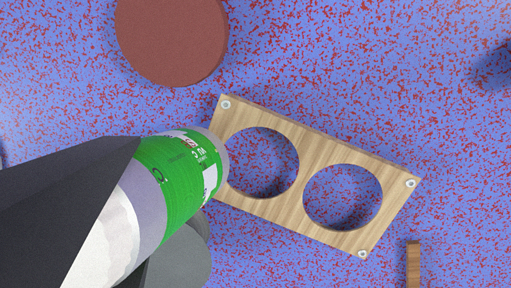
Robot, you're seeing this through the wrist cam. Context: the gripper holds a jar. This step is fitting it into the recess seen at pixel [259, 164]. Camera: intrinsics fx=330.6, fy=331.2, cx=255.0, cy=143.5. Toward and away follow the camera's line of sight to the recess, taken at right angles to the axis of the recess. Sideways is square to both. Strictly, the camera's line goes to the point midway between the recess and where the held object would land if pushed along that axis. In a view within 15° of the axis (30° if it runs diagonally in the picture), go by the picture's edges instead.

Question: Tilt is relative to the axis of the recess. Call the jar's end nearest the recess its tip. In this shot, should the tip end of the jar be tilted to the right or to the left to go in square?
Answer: It should be tilted to the left.

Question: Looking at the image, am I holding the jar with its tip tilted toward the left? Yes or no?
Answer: No

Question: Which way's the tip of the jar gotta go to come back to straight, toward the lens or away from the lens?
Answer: Toward

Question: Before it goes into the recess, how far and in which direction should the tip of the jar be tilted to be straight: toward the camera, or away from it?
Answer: 8° toward the camera

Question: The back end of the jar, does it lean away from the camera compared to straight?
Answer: No

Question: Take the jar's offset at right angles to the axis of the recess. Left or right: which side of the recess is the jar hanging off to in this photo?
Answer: left

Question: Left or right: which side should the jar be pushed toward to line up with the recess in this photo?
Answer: right
